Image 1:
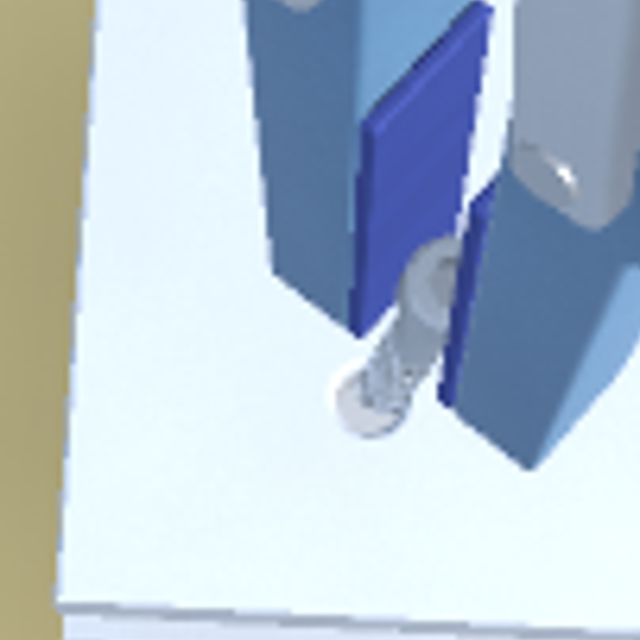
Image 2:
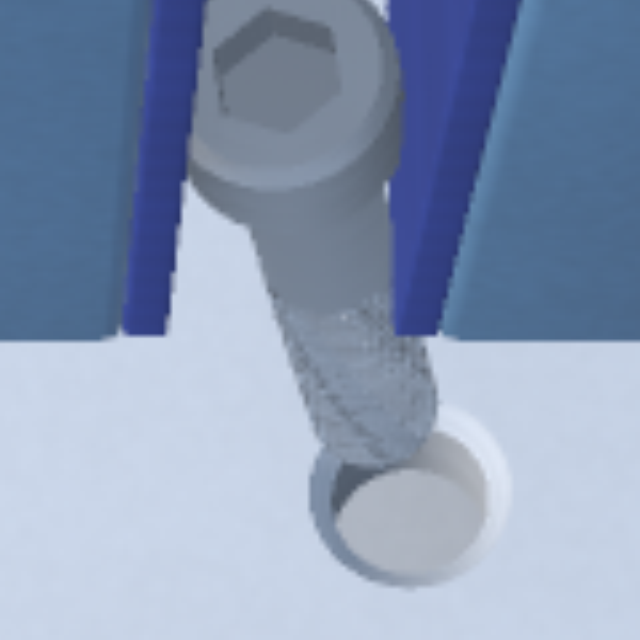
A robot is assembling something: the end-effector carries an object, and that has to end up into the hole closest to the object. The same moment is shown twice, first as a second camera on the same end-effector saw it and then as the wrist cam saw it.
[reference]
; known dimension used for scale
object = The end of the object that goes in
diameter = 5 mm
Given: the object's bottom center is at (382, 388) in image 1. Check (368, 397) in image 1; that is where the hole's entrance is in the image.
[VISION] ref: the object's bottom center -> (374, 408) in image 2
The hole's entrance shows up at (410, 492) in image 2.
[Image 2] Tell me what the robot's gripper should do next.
Swing the object's top 5° right, pivoting on its bottom. Move the object 1.3 mm right and 0.7 mm toward the camera. Then push it straight in.
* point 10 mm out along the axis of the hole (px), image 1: (379, 363)
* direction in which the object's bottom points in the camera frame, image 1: [-0.14, 0.17, 0.98]
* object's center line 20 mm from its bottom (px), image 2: (317, 212)
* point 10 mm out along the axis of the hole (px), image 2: (410, 404)
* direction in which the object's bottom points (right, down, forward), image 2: [0.17, 0.27, 0.95]
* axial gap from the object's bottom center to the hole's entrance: 7.5 mm
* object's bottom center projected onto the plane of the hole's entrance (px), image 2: (375, 474)
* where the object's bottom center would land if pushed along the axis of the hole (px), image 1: (374, 412)
